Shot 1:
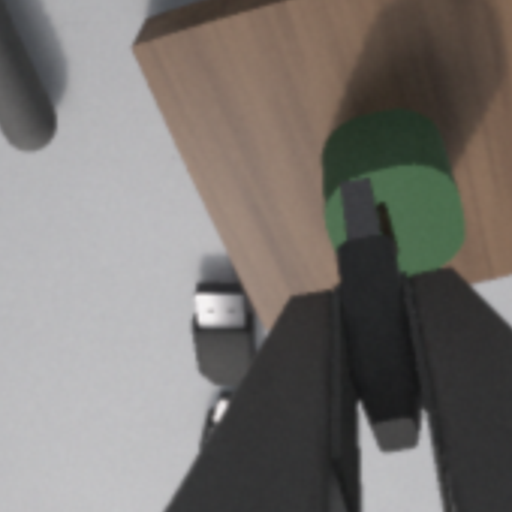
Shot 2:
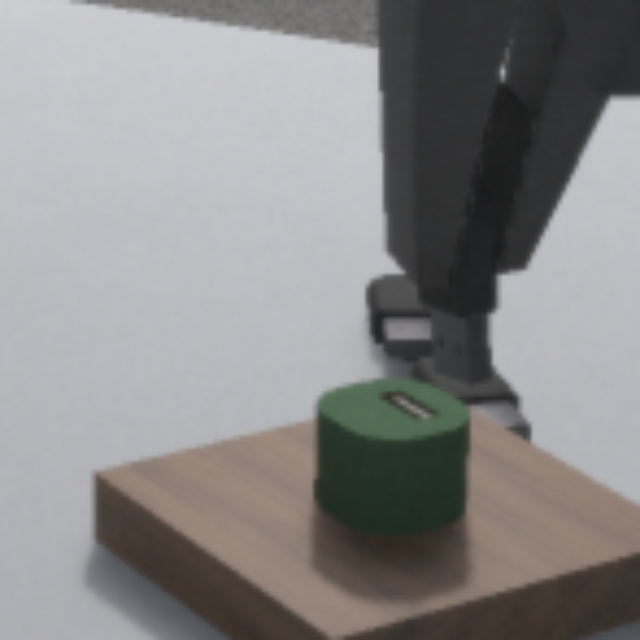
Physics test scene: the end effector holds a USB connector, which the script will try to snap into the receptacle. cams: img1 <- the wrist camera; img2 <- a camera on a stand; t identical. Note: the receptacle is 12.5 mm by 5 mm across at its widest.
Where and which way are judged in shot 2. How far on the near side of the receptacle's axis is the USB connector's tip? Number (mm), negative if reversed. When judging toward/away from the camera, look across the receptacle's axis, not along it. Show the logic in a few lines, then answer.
Shot 2: tip at (463, 376), receptacle at (408, 404)
Shot 1: tip at (360, 206), receptacle at (379, 231)
Let g be the gap along the axis, d the offset away from shot 2's camera, and s the offset to the right in shot 2
s ≈ 9.2 mm
In shot 2 it looks 5.1 mm out along the axis: 0.92 g + 0.39 d = 5.1
In shot 1 it looks -2.1 mm across the axis (right is positive): -0.5 d - 0.86 s = -2.1
Solving: g = 10.5 mm, d = -11.6 mm
Final answer: +11.6

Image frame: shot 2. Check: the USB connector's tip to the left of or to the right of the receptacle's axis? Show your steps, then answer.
Tip at (463, 376), receptacle at (408, 404)
Gap along the axis ≈ 10.4 mm
Pushed straight in, it lands at (460, 433)
Its miss has a component of 53.5 px right
Scale that way ≈ 5.84 px/mm
Offset = 53.5 / 5.84 = 9.2 mm
Final answer: Right

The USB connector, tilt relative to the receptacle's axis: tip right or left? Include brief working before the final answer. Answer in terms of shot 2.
Tip at (463, 376)
10 mm back along its center line: (459, 319)
If it were straight, that would be at (465, 321)
The difference has a component of 6.1 px left
At about 5.96 px/mm, that's 6.1 / 5.96 = 1.0 mm
Its back end leans asin(1.0 / 10) = 6° that way, so its tip points right
Final answer: Right

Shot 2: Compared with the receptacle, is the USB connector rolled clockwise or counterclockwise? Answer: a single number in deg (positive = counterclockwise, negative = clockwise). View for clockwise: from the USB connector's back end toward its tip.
-4

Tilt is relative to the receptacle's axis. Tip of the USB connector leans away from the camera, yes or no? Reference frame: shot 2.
No

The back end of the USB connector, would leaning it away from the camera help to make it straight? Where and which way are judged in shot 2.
No
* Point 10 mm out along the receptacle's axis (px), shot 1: (385, 271)
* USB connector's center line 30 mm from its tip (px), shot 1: (388, 387)
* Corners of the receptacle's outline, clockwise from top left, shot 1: (356, 207), (385, 200), (400, 253), (373, 259)
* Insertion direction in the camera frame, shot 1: [-0.05, -0.62, 0.79]
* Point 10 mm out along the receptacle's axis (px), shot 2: (410, 351)
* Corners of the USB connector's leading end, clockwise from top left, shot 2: (433, 372), (455, 367), (493, 380), (471, 385)
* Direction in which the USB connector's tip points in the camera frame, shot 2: [0.06, 0.97, 0.25]
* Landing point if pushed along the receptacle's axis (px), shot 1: (356, 165)
